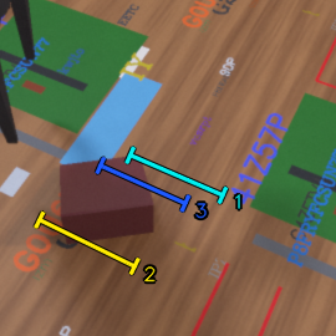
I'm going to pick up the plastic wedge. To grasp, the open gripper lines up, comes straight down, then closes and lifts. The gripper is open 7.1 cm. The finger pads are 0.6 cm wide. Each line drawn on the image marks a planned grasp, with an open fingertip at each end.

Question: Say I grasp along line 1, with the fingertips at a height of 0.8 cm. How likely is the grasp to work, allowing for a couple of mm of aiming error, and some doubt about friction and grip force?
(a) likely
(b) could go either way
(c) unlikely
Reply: c
